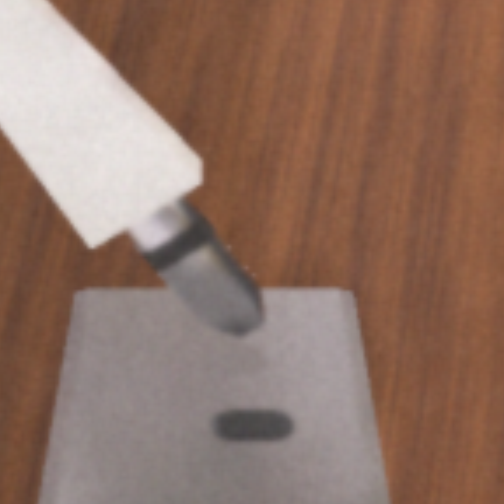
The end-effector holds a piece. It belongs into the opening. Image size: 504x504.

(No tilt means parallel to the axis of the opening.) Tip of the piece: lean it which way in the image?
Left
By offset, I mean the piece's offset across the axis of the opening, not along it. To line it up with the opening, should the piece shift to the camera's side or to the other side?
the camera's side
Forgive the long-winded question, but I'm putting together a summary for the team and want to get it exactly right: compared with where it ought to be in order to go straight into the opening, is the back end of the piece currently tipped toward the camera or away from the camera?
Toward
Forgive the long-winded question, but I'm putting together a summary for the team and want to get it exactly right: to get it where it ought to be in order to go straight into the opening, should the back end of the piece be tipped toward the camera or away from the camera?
Away
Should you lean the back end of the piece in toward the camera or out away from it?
away
